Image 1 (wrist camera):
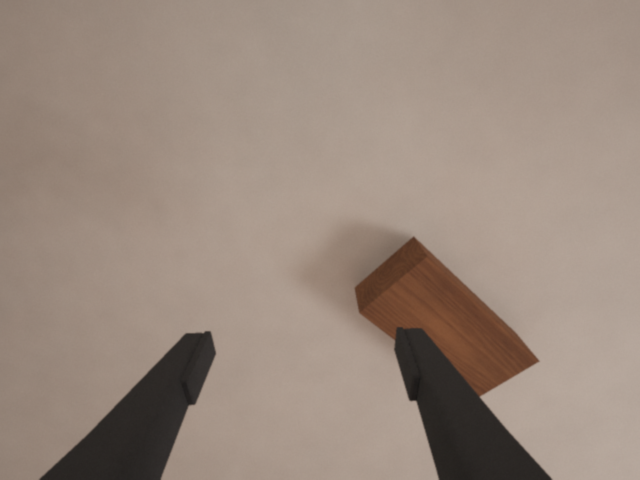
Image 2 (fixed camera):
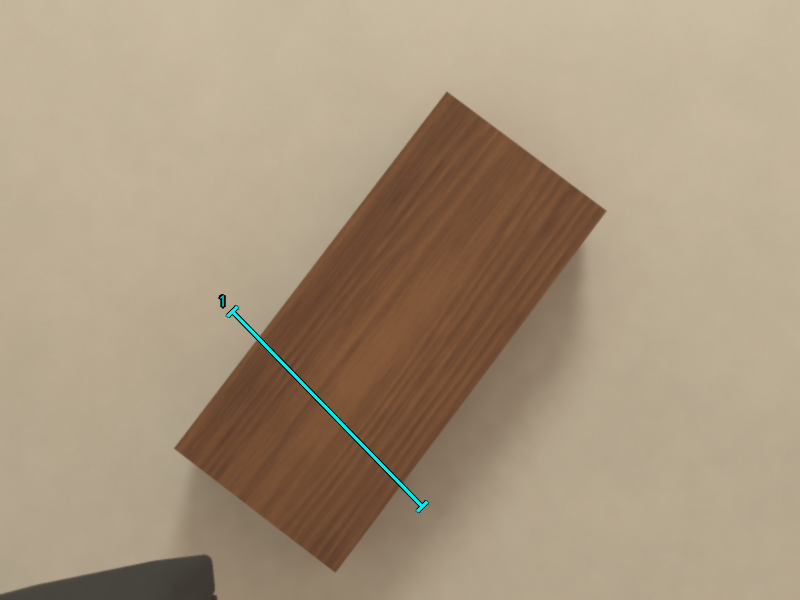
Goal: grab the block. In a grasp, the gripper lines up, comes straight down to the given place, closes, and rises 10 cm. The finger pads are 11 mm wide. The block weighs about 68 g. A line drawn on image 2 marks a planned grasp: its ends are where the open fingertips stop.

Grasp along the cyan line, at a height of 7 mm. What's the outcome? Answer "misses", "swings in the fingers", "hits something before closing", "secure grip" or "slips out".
secure grip
